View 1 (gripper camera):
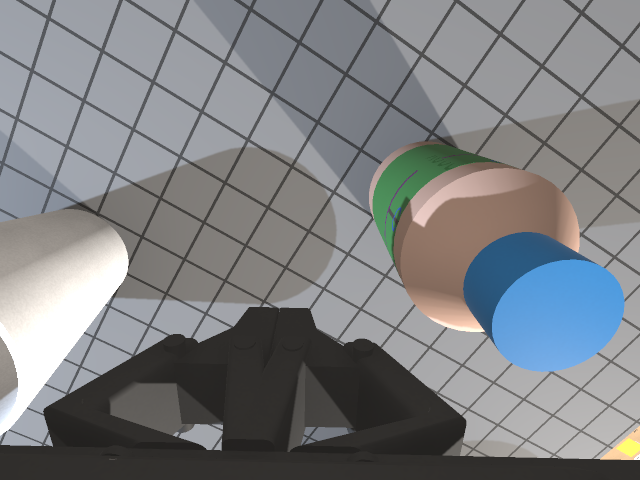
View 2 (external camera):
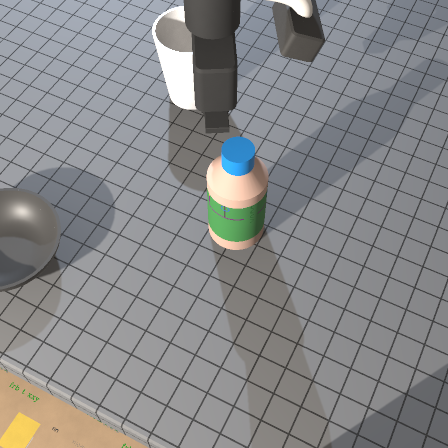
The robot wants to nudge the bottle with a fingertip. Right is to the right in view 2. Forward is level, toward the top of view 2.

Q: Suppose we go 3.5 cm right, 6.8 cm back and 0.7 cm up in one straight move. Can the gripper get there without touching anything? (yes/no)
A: no
